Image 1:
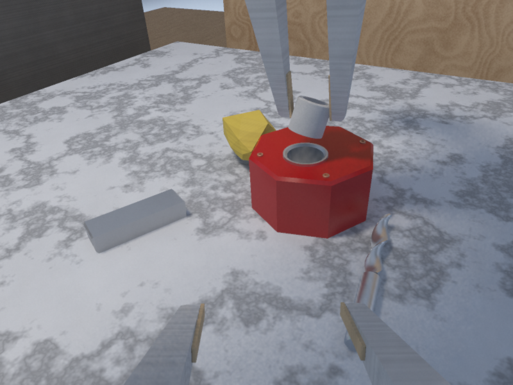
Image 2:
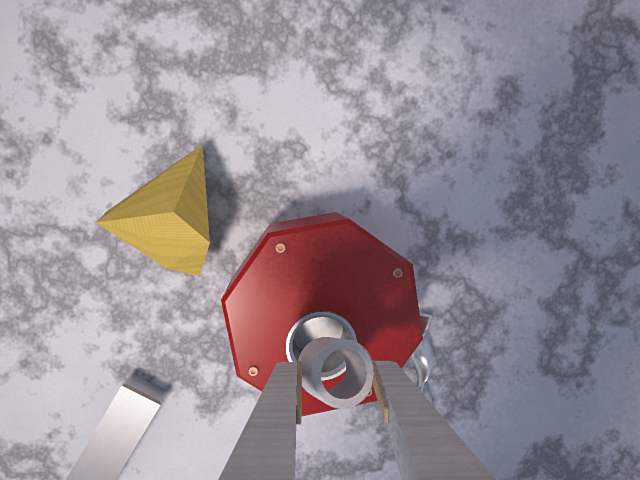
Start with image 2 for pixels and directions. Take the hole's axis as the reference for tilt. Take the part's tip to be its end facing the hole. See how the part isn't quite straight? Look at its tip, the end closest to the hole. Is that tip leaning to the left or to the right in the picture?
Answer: Left

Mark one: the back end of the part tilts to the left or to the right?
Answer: right

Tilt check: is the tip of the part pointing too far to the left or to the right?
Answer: left

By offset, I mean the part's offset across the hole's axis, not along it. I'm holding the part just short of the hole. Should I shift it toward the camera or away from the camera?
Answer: I should shift it toward the camera.

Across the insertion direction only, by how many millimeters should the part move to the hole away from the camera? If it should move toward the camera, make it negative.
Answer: -1.9 mm

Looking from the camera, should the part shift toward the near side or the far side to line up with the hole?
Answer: Near side

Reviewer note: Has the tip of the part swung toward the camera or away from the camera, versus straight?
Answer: The tip has swung 14° away from the camera.
